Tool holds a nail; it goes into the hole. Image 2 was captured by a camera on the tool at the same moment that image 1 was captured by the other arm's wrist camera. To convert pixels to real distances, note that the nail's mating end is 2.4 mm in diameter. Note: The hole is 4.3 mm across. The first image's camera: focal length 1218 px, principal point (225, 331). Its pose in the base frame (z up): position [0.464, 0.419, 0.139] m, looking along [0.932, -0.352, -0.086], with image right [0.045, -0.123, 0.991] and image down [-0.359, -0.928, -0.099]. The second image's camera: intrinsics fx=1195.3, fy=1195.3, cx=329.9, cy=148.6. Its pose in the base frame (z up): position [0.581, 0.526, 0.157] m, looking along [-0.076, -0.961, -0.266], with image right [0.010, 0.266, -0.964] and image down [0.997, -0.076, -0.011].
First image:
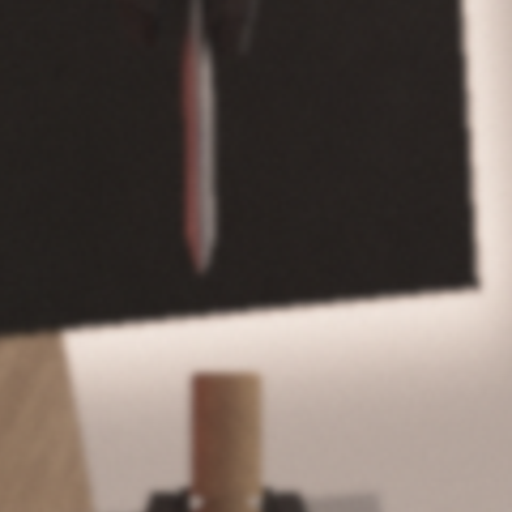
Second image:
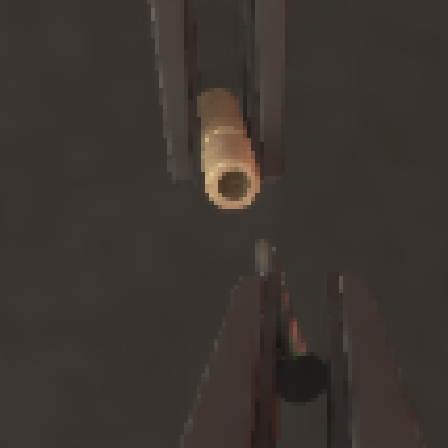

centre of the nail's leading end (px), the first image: (201, 272)
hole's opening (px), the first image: (225, 371)
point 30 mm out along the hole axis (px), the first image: (225, 66)
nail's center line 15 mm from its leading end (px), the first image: (198, 125)
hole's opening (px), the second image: (234, 185)
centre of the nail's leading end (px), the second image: (260, 239)
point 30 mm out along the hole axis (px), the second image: (256, 283)
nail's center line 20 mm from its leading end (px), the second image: (283, 318)
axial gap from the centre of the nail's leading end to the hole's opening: 10.0 mm
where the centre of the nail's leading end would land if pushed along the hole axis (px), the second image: (253, 209)
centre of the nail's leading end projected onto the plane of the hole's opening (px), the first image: (201, 372)
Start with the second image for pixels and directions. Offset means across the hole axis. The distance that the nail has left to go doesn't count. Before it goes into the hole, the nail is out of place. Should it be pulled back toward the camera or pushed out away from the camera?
Pulled back
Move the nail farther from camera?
No
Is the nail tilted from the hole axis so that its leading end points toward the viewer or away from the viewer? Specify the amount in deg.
3° toward
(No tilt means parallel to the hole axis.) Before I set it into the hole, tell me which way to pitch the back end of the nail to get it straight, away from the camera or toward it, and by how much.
Toward the camera by 3°
